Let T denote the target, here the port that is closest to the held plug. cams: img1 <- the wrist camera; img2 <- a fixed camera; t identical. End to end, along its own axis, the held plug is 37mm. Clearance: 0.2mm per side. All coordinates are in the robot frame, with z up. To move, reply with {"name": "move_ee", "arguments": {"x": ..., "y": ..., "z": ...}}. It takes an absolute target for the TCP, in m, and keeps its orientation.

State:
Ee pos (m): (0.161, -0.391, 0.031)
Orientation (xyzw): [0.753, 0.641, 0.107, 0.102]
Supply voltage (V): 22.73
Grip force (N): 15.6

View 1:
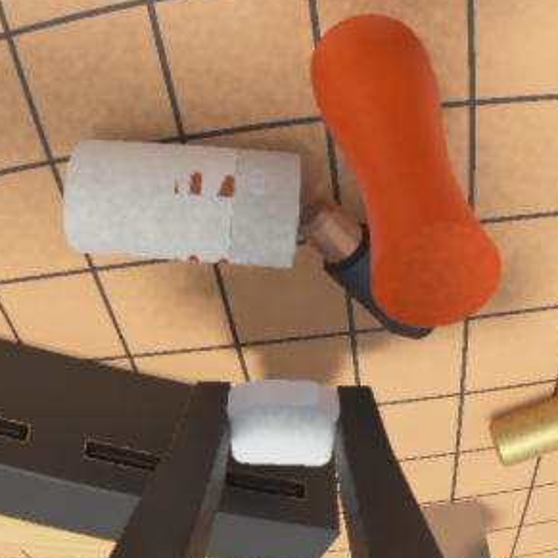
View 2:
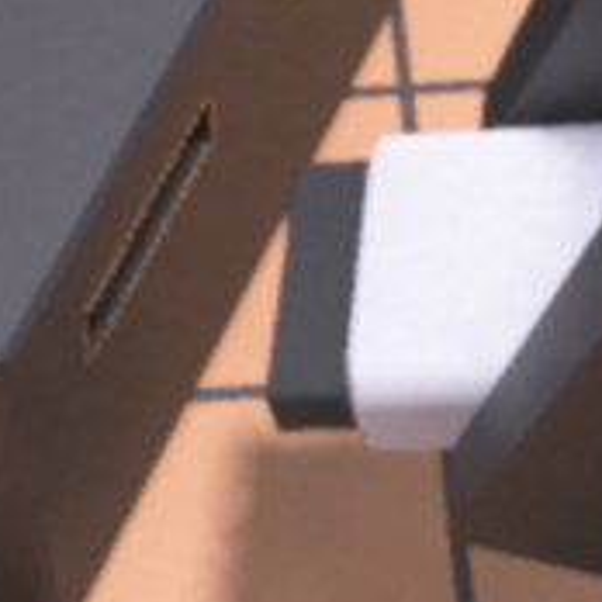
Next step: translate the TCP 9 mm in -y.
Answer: {"name": "move_ee", "arguments": {"x": 0.161, "y": -0.400, "z": 0.031}}
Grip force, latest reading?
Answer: 15.6 N
